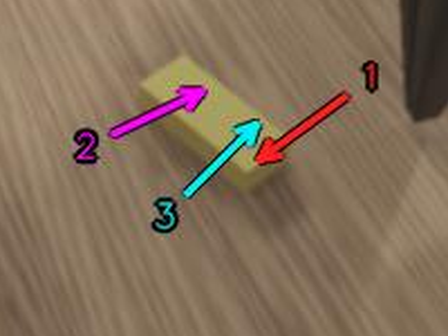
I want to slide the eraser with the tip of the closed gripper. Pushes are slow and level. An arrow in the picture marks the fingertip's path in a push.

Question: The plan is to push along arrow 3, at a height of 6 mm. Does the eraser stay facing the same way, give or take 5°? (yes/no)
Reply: no
